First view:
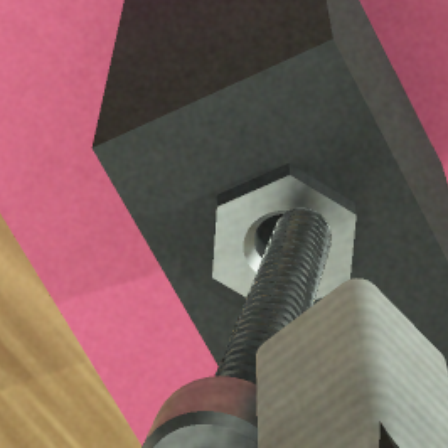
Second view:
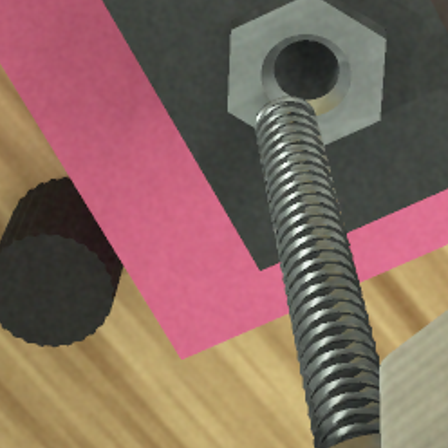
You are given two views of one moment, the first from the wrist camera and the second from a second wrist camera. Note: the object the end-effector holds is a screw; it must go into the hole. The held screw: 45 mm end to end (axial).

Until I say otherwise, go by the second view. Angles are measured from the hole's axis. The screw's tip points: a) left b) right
a
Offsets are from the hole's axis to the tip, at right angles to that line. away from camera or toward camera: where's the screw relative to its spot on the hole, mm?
away from camera, 3 mm
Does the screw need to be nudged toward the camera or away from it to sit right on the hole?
Toward it
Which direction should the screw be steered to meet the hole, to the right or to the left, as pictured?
It should be steered to the right.
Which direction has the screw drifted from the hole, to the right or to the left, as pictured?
It has drifted to the left.
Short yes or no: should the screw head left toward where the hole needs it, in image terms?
No
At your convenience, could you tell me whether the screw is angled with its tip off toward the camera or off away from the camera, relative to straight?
Toward
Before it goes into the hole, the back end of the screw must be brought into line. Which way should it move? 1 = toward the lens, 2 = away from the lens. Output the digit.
1
